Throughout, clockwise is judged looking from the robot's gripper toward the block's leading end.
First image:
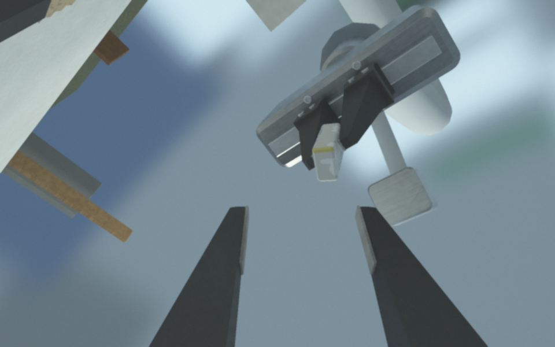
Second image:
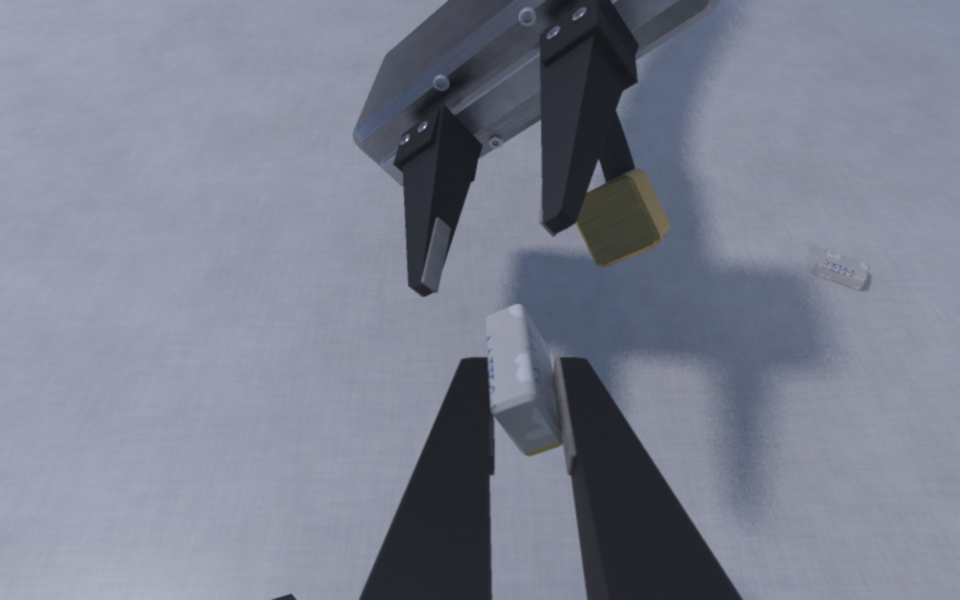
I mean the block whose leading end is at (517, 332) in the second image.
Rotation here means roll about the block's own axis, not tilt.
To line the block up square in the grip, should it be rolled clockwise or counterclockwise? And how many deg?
27° clockwise
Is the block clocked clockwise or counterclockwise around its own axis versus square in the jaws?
counterclockwise
